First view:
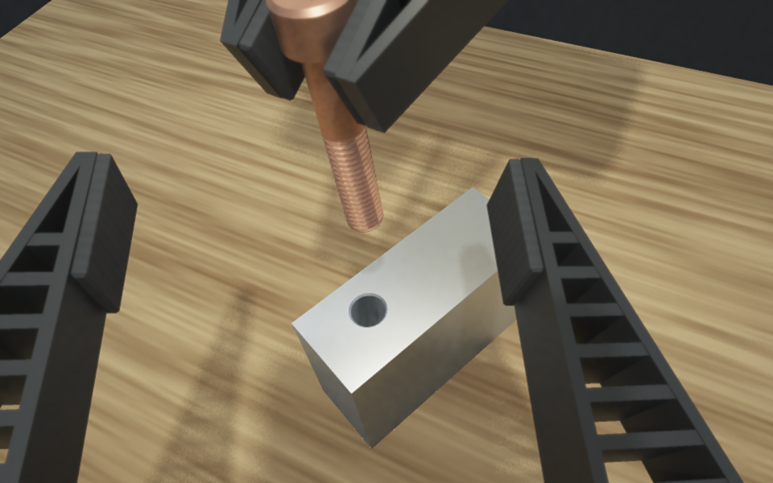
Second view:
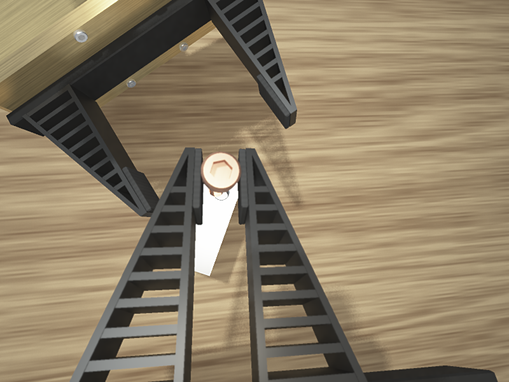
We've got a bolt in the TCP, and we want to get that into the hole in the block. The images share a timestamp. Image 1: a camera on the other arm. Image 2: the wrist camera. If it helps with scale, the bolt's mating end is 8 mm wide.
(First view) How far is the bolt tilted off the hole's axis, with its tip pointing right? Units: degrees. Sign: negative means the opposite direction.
2
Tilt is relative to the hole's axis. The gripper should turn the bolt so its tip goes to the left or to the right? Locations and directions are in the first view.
So the tip goes to the left.
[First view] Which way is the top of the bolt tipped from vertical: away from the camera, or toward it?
away
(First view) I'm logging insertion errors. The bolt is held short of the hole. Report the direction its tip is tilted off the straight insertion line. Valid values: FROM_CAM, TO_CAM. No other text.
TO_CAM
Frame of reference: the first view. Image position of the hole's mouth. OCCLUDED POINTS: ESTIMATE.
(368, 309)
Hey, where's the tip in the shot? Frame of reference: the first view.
(365, 218)
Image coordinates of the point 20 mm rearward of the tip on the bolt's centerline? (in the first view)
(348, 147)
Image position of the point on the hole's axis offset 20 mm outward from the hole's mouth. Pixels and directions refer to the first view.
(358, 268)
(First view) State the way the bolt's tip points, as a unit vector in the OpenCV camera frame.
[0.12, 0.59, 0.79]
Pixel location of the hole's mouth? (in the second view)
(221, 192)
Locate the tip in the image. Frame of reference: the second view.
(215, 188)
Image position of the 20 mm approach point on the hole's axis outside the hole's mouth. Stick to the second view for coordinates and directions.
(221, 188)
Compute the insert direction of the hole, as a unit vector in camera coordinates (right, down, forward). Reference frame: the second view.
[-0.12, 0.11, 0.99]
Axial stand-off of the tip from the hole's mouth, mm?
38 mm
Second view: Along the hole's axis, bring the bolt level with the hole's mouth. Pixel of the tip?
(217, 196)
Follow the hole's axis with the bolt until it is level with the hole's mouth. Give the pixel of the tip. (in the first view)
(381, 307)
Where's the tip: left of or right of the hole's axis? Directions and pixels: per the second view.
left
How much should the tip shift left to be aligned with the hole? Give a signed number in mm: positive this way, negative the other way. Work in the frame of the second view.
-3
